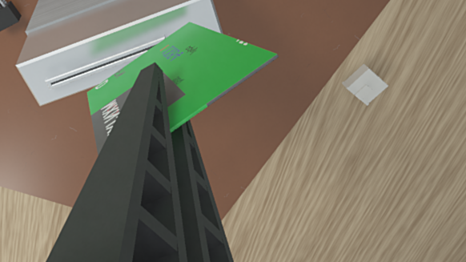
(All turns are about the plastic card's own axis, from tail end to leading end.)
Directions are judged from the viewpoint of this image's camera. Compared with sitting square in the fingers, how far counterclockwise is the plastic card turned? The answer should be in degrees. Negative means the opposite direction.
-6
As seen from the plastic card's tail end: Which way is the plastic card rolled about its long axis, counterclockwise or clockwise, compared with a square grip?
clockwise
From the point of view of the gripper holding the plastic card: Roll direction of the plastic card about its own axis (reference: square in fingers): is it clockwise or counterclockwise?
clockwise
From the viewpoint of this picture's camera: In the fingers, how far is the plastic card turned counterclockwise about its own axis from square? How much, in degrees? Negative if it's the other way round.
-6
